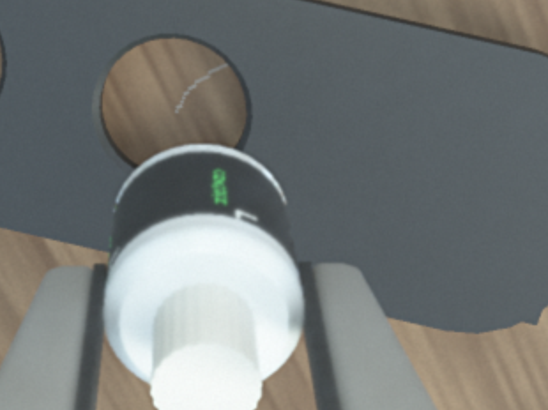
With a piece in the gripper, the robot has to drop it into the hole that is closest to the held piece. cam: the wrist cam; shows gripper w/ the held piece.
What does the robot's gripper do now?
Tilt the piece's tail end 8 deg left and 4 deg towards the camera, pivoting on its leading end. Shift the piece 9.3 mm left and 3.3 mm away from the camera. Then slide it straight in.
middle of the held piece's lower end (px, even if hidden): (200, 217)
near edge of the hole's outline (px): (193, 43)
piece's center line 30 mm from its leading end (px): (204, 343)
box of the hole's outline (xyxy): [98, 40, 245, 182]
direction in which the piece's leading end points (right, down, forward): [0.00, -0.49, 0.87]
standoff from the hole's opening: 49.4 mm
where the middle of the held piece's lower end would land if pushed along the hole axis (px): (226, 113)
